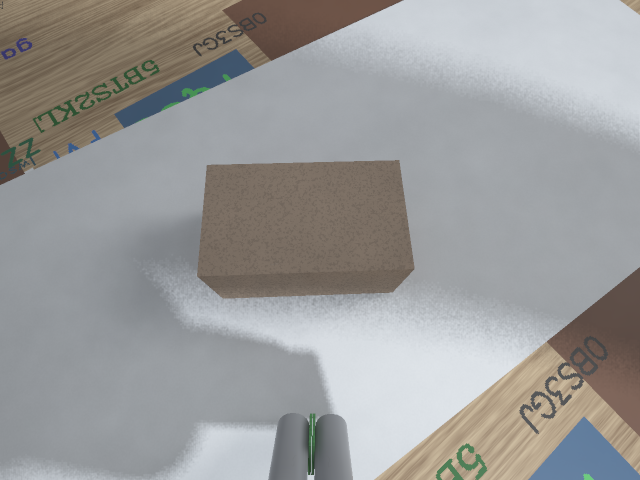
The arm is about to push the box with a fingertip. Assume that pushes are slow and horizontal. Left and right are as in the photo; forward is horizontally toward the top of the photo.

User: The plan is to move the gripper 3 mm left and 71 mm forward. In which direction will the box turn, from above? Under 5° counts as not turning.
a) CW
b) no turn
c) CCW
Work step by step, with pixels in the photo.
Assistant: The push goes from (312, 426) to (306, 266).
In the photo, it goes mostly up.
The center of mass is at (306, 233). Projected to the push's height, it's at (306, 239).
The push's line passes through the center of mass.
Pushing up, through the center of mass, slides it with almost no turn.
Answer: b

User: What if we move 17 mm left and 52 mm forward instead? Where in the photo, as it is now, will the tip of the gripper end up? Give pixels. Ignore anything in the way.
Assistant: (276, 302)

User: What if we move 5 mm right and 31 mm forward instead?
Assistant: (323, 350)

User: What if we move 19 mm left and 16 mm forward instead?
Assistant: (269, 386)
